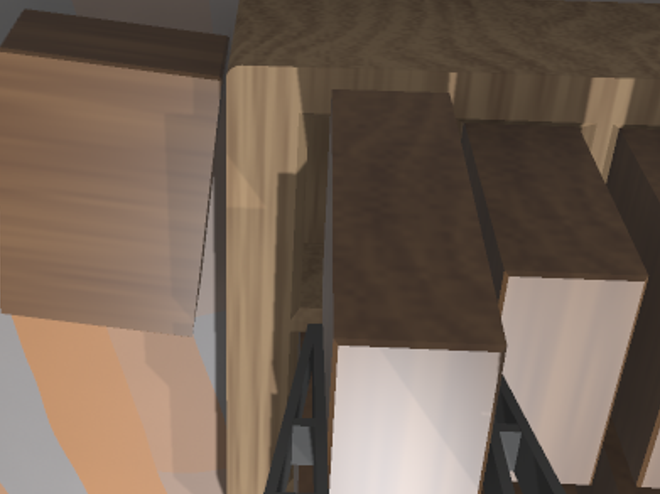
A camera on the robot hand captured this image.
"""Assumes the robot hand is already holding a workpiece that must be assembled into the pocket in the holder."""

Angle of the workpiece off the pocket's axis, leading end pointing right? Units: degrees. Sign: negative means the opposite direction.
1
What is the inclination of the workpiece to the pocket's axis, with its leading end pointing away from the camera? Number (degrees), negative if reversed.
0
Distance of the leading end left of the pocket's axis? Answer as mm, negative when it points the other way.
-5
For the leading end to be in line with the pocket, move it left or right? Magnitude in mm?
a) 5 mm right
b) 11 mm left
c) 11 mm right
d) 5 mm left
d
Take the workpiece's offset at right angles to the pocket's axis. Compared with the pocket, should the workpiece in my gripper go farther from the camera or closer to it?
It should go farther from the camera.
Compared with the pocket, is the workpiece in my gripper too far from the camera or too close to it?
It's too close to the camera.
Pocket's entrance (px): [359, 225]
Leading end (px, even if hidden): [381, 193]
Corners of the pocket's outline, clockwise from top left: [308, 122], [427, 126], [405, 317], [299, 313]
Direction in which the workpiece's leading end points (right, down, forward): [0.06, -0.52, 0.85]
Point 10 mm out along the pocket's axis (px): [362, 255]
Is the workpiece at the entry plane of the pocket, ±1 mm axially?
Yes
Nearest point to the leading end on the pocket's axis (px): [360, 226]
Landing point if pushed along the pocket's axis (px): [381, 192]
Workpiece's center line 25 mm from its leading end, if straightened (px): [390, 269]
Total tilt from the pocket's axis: 1°
